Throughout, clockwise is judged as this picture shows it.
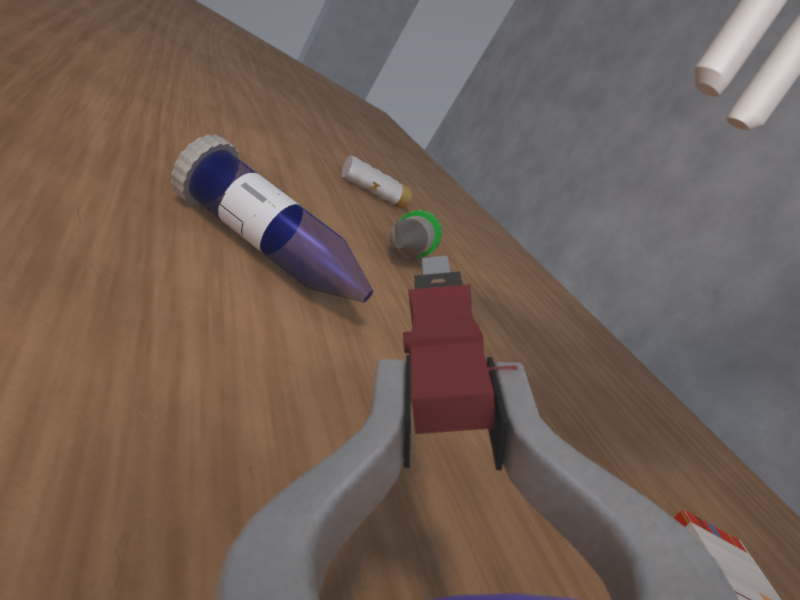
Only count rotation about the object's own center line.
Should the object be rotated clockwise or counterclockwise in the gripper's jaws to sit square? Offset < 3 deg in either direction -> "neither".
Clockwise
